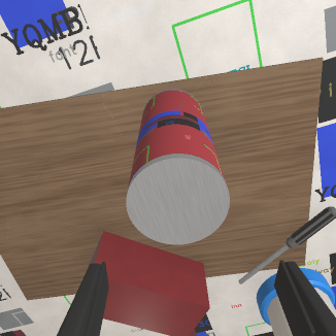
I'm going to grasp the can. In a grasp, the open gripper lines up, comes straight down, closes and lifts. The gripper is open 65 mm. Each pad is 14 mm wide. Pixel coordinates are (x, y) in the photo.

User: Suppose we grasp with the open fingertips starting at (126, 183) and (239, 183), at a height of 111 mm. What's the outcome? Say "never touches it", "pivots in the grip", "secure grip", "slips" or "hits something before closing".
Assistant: secure grip
